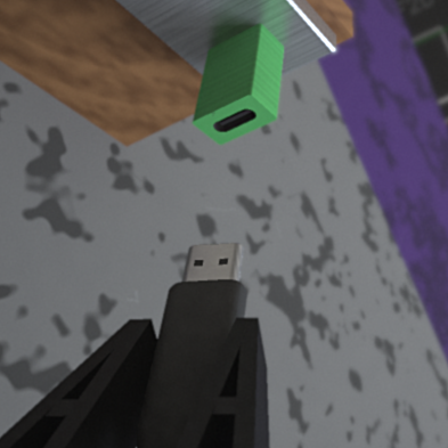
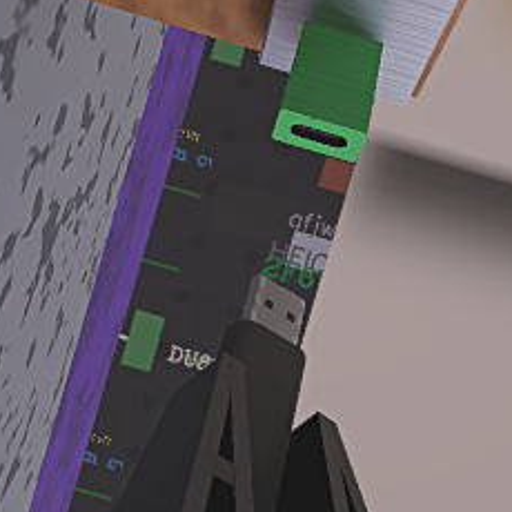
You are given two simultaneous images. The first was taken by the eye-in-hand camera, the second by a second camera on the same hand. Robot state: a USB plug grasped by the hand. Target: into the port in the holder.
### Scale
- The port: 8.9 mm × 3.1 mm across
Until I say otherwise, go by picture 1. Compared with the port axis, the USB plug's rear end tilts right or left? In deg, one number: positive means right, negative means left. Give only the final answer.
-1
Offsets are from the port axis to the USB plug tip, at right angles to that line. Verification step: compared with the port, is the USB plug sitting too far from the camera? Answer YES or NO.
YES
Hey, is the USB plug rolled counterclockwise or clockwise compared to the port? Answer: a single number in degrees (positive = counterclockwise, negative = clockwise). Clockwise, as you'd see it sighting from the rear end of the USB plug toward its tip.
-28
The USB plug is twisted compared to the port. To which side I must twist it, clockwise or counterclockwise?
Counterclockwise
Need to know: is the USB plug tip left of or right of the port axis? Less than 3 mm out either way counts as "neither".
neither
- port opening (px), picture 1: [234, 120]
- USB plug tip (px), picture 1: [216, 247]
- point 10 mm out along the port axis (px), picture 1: [227, 164]
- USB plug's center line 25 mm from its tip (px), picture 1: [186, 417]
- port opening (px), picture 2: [318, 136]
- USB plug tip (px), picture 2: [279, 290]
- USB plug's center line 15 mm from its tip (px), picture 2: [251, 403]
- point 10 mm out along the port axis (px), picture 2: [306, 190]
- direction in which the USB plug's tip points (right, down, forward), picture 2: [0.21, -0.70, 0.68]
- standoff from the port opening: 25 mm
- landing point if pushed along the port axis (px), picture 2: [314, 138]
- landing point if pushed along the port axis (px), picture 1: [236, 124]
